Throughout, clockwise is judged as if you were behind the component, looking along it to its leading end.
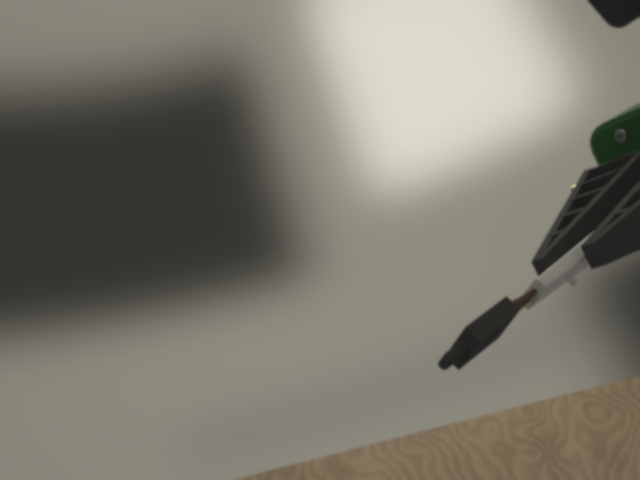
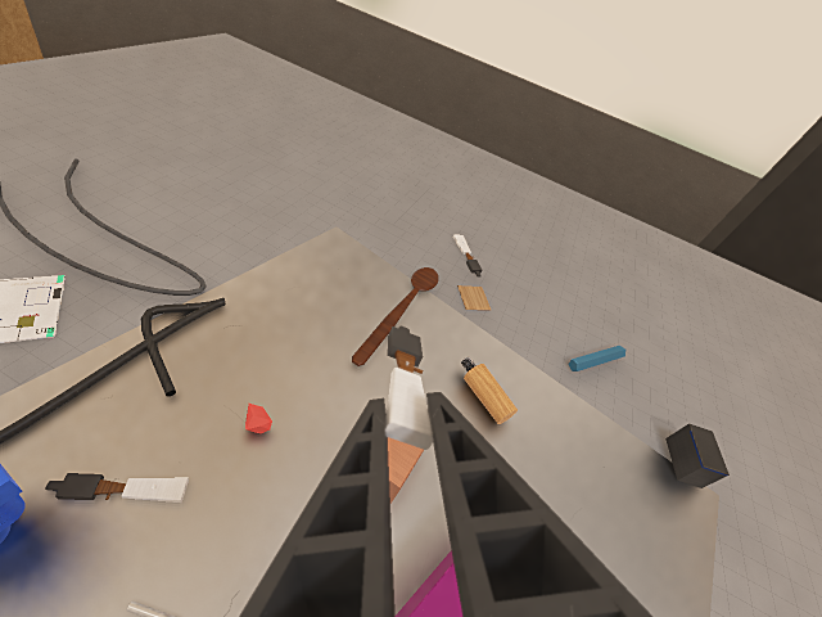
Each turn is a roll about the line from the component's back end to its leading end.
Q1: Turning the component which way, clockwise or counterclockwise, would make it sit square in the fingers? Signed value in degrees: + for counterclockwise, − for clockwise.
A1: 29
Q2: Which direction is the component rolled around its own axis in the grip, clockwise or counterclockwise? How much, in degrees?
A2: 29 degrees clockwise
